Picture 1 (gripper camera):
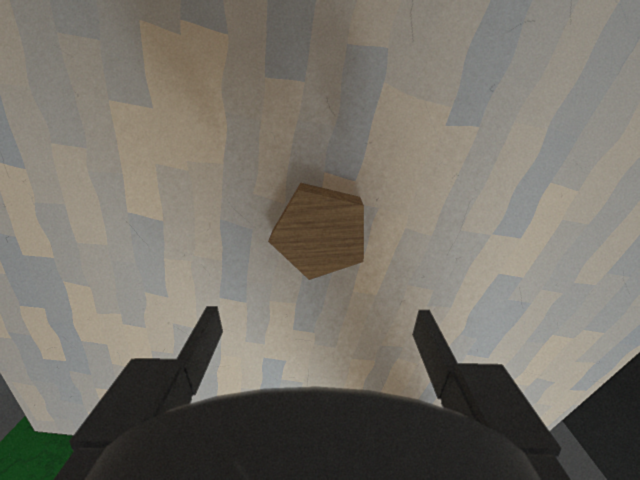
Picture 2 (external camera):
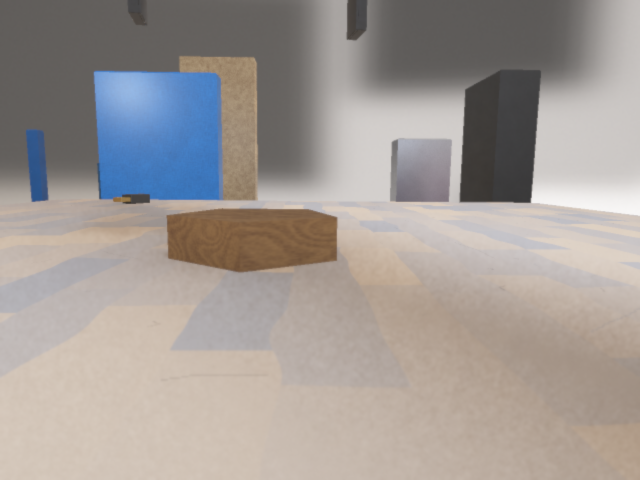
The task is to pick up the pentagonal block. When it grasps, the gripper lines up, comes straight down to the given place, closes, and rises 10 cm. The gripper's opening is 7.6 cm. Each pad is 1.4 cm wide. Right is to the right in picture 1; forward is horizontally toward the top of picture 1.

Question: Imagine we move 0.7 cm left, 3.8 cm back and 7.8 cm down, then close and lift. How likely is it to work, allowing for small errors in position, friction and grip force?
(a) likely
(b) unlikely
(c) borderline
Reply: b

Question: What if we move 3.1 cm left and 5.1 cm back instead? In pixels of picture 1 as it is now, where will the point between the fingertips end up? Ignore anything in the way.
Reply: [255, 397]

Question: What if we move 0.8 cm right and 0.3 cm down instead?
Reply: [338, 316]
